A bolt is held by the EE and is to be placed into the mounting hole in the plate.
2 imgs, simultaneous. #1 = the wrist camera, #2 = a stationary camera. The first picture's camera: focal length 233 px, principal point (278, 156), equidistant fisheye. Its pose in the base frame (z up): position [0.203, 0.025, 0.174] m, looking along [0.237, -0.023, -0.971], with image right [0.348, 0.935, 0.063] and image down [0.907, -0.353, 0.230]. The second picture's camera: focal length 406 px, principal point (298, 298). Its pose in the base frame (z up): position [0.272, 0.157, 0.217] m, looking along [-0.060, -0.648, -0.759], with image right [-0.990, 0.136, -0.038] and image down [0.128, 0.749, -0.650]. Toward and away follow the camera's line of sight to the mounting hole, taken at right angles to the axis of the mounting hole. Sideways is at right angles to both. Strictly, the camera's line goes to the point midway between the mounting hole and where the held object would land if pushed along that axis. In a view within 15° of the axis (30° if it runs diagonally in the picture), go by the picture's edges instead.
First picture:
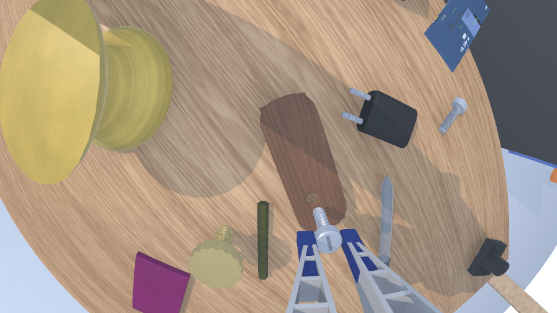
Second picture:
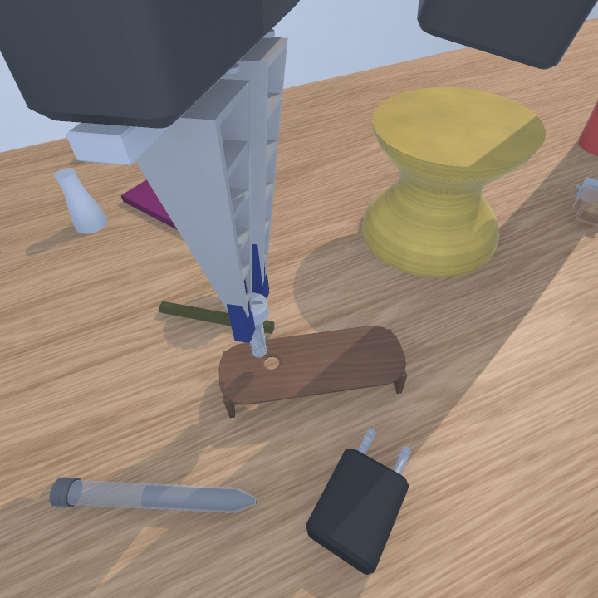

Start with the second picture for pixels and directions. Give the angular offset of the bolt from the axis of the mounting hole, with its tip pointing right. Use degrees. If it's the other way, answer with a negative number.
-1
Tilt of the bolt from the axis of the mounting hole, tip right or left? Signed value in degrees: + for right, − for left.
-1
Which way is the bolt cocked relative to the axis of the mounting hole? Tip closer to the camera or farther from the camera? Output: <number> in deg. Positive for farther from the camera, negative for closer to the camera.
-3
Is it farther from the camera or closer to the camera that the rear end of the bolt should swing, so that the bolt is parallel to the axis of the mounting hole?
Closer
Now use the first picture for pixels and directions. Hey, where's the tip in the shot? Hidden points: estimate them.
(318, 211)
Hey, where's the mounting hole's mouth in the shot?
(312, 198)
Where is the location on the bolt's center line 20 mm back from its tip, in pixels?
(323, 226)
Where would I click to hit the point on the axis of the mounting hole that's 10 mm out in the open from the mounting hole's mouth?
(315, 204)
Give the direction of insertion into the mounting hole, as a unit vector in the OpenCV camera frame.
[-0.06, -0.23, 0.97]
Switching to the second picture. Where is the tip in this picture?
(259, 352)
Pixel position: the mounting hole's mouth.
(271, 361)
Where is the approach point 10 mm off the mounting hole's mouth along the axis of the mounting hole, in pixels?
(269, 352)
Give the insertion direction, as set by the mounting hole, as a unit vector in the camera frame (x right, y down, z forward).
[0.04, 0.65, 0.76]
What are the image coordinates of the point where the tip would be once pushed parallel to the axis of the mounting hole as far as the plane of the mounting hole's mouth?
(261, 363)
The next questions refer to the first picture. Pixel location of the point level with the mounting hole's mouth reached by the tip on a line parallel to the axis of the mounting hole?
(314, 204)
